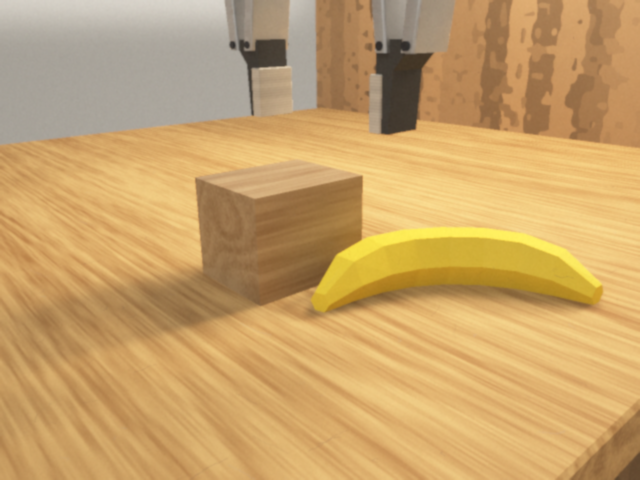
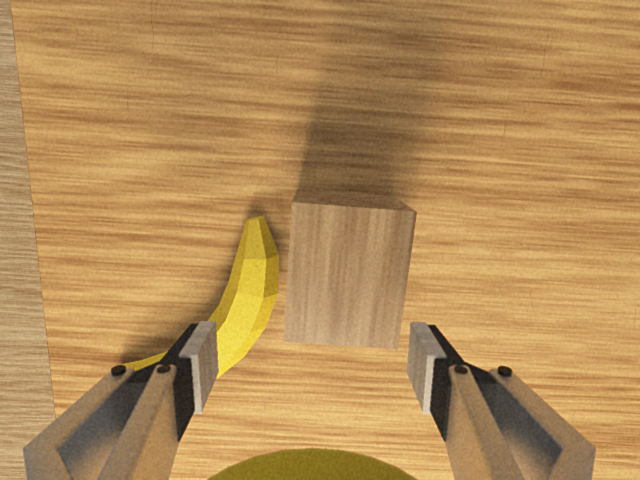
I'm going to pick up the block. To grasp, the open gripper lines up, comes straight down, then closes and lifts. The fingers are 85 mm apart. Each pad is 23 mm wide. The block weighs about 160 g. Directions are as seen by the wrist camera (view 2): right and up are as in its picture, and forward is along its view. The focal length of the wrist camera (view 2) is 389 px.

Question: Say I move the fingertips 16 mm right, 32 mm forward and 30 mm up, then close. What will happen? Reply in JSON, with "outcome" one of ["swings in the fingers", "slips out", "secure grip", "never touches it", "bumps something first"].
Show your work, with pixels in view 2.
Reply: Open fingertips: (263, 273) and (424, 274)
Their height above the table: 52 mm
Way in: clear.
The fingers overlap it by 8 mm from their tips.
Width at the pads: 62 mm
Once gripped, the pads press on it head-on.
Weight: about 160 g
Center of mass: (343, 262), 1 mm horizontally from the middle of where it's gripped
The pads can hold that.
Answer: {"outcome": "secure grip"}

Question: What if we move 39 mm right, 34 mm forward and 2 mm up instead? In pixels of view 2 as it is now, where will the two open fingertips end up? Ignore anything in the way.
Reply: (307, 325) and (466, 326)

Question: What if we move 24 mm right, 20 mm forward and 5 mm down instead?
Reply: (276, 345) and (447, 345)
